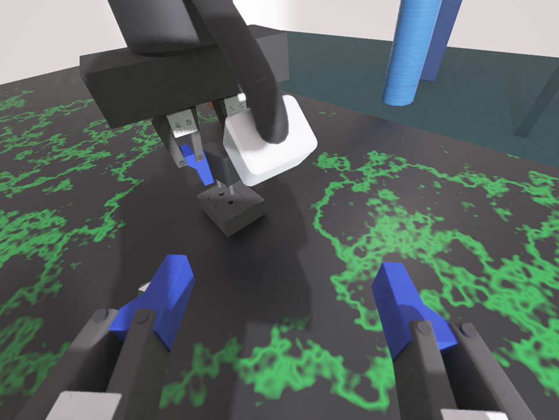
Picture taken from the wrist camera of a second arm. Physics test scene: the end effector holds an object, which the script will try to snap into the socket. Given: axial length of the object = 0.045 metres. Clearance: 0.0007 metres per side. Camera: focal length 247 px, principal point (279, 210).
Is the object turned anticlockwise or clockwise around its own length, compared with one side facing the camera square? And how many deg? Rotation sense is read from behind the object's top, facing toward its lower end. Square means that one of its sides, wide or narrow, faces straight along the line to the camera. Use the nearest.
34° anticlockwise
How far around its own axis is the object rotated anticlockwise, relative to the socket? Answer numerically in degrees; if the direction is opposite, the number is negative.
+11
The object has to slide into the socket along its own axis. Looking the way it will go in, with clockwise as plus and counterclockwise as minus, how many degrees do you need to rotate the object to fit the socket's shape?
+11°
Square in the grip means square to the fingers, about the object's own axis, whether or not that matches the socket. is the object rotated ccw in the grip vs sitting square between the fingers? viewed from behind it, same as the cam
yes
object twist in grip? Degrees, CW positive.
-20°
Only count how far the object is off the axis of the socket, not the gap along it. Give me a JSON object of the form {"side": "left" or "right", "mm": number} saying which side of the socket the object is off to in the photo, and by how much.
{"side": "right", "mm": 2.2}
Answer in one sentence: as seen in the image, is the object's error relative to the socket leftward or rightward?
Its error is rightward.
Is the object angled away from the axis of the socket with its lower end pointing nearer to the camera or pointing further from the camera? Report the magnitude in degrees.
2° nearer
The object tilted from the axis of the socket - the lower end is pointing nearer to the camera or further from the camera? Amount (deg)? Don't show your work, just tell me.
2° nearer
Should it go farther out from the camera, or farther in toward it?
Farther out from the camera, 4.0 mm.
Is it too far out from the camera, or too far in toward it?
Too far in toward the camera, 4.0 mm.
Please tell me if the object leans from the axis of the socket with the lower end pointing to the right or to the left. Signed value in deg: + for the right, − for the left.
-3
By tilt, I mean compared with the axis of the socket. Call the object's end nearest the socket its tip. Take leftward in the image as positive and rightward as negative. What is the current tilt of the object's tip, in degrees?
3°
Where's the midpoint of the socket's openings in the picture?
(225, 198)
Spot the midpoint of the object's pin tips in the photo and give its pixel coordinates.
(225, 190)
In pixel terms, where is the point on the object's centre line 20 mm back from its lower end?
(222, 173)
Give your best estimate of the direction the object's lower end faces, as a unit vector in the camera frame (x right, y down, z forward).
[0.03, 0.74, 0.67]
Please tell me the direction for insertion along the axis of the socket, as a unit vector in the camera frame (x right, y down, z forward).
[0.07, 0.71, 0.70]
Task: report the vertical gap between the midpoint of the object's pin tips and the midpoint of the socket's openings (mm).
13.2
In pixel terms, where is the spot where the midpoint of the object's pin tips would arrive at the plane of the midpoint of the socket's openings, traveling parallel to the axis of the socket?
(228, 199)
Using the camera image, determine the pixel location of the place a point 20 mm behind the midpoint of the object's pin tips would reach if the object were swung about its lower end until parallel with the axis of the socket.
(221, 174)
